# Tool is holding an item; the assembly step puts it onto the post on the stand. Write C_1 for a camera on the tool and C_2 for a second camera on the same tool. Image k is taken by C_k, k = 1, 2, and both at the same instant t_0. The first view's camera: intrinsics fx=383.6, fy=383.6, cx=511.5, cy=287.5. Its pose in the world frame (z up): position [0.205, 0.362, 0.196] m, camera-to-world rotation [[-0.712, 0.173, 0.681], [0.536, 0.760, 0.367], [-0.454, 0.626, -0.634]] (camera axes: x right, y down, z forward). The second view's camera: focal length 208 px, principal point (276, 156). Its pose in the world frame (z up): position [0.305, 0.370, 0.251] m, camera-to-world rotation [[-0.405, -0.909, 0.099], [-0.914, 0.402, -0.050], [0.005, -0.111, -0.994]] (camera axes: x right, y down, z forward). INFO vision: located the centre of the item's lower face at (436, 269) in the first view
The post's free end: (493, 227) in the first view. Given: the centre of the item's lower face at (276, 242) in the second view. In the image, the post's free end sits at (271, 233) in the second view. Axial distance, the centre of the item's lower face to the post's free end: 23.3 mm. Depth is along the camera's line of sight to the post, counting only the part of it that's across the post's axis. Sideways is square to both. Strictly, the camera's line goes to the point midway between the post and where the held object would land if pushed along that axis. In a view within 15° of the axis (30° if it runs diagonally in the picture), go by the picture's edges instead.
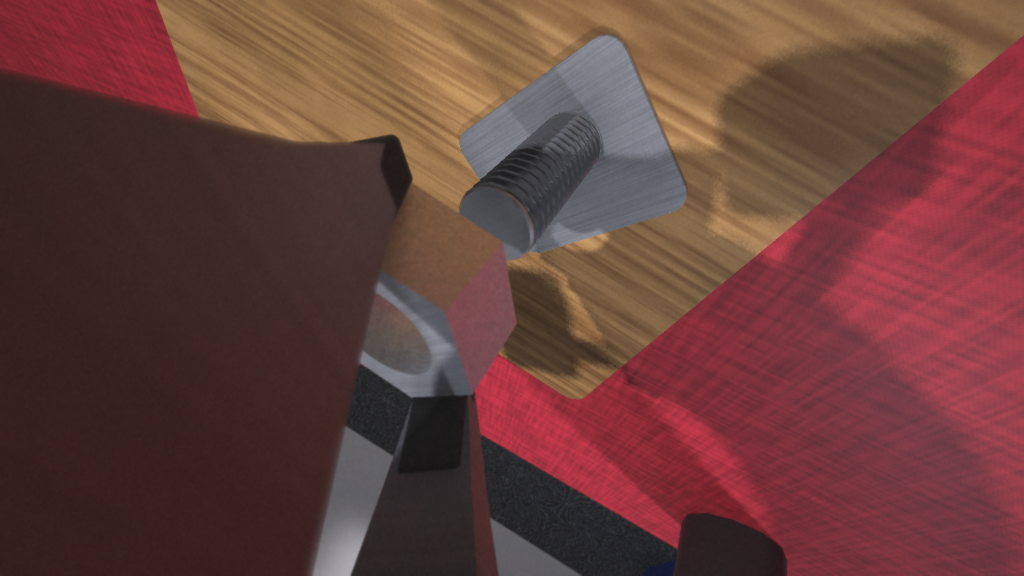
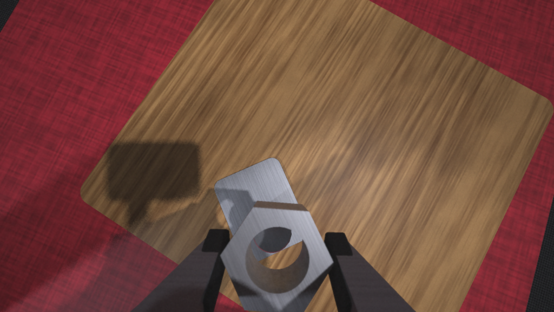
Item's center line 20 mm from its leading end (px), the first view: (378, 330)
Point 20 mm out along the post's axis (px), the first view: (452, 271)
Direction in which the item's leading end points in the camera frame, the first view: [0.43, -0.62, 0.65]
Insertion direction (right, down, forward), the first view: [0.45, -0.63, 0.63]
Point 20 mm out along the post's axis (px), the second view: (271, 243)
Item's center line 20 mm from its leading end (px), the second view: (277, 259)
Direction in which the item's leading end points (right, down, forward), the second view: [-0.02, 0.09, 1.00]
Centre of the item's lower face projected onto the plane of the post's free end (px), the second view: (276, 230)
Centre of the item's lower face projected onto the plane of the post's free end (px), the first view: (486, 217)
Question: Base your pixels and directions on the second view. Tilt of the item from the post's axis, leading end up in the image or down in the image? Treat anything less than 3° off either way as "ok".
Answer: ok
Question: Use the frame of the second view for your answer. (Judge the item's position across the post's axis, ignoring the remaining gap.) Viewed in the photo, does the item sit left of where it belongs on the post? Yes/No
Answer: No
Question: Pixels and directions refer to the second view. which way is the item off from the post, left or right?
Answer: right
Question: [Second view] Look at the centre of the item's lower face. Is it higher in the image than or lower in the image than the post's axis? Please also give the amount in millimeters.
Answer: Higher, 1 mm
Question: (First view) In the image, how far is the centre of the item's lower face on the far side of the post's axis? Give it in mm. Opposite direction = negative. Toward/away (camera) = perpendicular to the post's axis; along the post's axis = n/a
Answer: -1
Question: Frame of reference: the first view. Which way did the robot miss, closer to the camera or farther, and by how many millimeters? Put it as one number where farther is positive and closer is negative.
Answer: -1 mm
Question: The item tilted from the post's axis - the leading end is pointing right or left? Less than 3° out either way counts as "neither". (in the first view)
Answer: neither
